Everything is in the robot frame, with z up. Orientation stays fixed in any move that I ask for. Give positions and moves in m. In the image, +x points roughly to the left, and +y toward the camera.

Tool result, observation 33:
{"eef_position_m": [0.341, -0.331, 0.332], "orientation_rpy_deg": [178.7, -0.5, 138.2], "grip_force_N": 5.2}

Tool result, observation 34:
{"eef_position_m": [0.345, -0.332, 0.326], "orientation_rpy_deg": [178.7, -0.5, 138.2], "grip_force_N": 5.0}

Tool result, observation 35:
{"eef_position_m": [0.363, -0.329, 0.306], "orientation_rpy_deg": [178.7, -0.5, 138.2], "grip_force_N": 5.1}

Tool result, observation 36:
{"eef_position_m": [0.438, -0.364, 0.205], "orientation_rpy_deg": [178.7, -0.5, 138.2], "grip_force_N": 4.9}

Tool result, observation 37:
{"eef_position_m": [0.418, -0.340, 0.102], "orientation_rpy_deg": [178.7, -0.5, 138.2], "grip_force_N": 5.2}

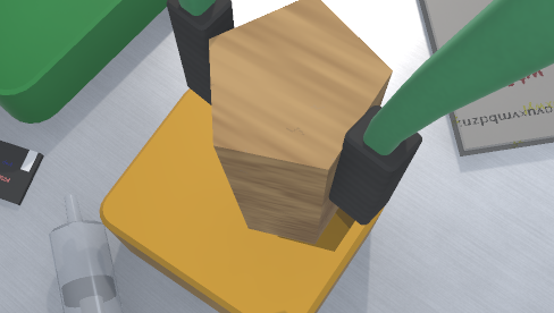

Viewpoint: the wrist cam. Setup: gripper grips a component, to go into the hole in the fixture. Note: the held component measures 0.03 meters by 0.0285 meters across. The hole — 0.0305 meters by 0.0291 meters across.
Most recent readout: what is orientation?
[178.7, -0.5, 138.2]
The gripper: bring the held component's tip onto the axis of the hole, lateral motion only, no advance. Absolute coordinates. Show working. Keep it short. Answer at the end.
Now at [0.418, -0.340, 0.102]
Move by [-0.008, -0.006, 0.000]
x: 0.418 - 0.008 = 0.410
y: -0.340 - 0.006 = -0.346
z: 0.102 + 0.000 = 0.102
=> [0.410, -0.346, 0.102]
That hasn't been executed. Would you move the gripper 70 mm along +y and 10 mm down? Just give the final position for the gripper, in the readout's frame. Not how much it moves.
[0.418, -0.270, 0.092]
